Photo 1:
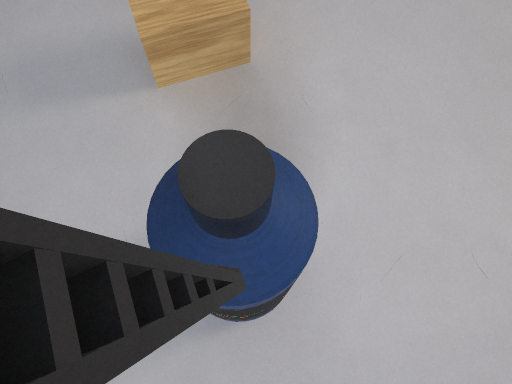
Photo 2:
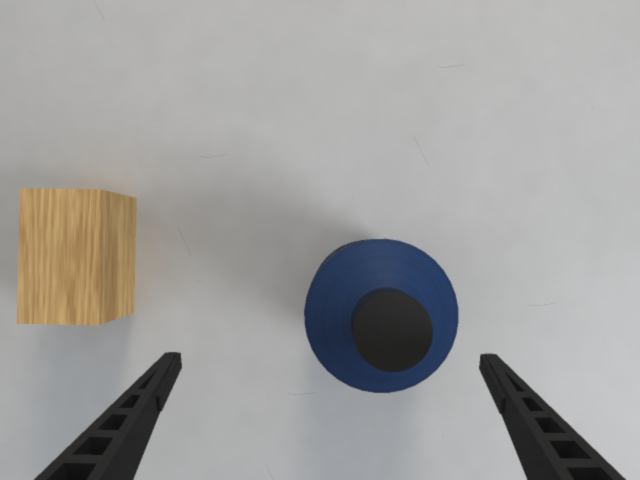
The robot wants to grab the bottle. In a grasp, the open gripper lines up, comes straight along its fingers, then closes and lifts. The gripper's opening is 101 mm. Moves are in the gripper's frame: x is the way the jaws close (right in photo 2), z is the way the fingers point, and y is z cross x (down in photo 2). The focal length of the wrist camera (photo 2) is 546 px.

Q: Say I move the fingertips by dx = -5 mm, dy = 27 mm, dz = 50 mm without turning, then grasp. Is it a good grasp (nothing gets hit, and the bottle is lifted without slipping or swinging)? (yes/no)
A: no

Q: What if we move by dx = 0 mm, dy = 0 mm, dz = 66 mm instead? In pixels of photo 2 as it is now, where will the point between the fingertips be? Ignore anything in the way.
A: (329, 281)

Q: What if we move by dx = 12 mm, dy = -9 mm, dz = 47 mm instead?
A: (358, 280)

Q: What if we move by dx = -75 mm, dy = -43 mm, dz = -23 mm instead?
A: (56, 269)

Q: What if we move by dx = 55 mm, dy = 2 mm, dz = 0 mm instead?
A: (492, 366)
